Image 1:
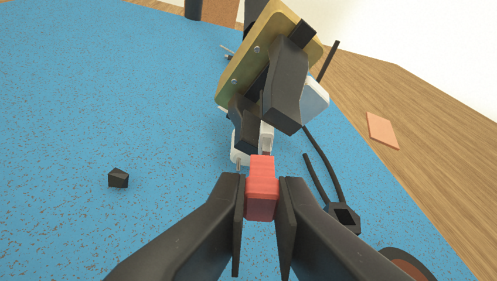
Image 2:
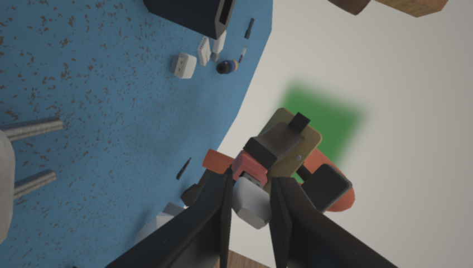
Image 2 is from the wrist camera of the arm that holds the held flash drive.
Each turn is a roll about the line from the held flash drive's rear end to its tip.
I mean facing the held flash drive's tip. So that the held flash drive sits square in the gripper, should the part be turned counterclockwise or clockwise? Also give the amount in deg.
32.0° clockwise
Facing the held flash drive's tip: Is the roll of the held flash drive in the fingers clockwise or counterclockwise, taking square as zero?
Counterclockwise
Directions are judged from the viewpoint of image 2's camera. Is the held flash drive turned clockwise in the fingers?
Yes
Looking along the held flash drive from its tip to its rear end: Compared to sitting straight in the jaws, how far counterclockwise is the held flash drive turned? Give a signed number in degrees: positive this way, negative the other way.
32.0
